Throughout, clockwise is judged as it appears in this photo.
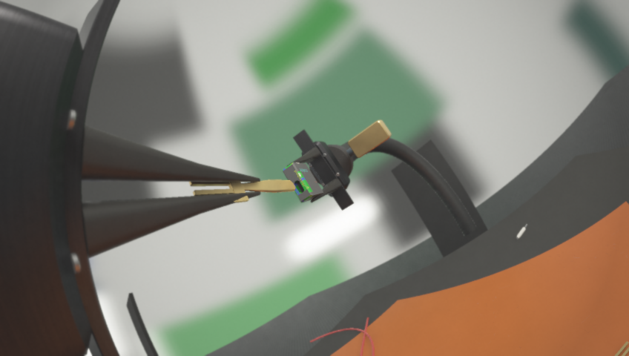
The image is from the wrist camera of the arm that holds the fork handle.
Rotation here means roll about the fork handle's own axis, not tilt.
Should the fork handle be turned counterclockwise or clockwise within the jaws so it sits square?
clockwise
